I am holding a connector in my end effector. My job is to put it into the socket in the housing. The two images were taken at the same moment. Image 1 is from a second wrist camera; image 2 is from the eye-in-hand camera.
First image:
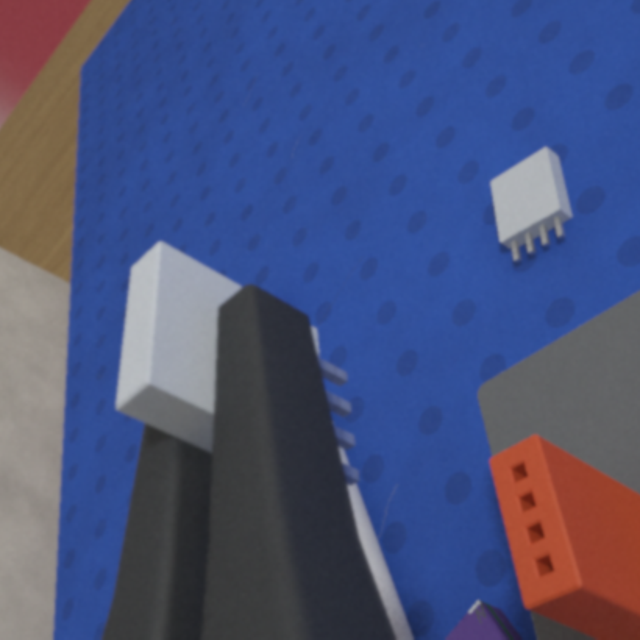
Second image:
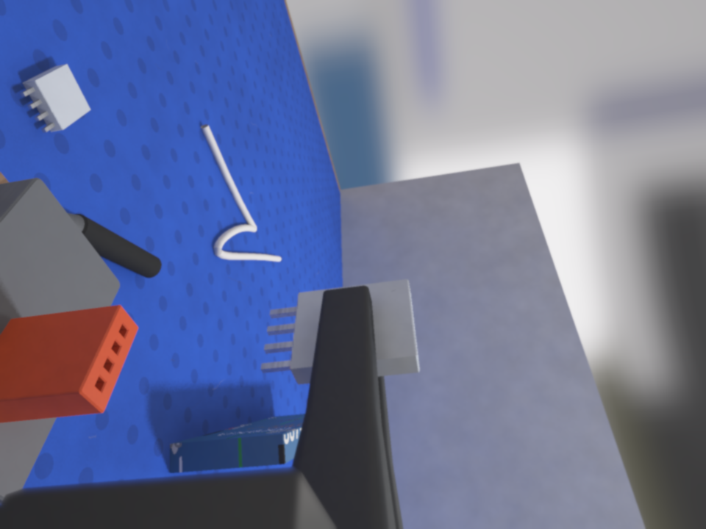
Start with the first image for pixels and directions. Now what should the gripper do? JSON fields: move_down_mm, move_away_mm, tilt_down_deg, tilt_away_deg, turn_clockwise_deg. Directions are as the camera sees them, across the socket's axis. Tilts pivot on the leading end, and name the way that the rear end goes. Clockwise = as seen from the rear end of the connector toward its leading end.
{"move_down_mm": -0.3, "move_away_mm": 0.3, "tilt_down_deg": 0, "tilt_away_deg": 0, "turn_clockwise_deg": 0}
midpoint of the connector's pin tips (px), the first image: [348, 426]
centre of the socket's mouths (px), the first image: [530, 516]
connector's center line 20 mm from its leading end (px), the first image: [230, 366]
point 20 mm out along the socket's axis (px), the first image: [441, 471]
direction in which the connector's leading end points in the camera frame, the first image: [0.77, 0.45, 0.44]
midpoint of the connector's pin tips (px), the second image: [266, 339]
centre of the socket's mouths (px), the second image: [112, 356]
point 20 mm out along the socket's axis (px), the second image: [191, 347]
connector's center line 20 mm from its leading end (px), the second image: [352, 330]
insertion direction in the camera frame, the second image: [-0.98, 0.13, 0.13]
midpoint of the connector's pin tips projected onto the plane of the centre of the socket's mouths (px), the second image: [112, 357]
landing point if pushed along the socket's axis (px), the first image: [530, 518]
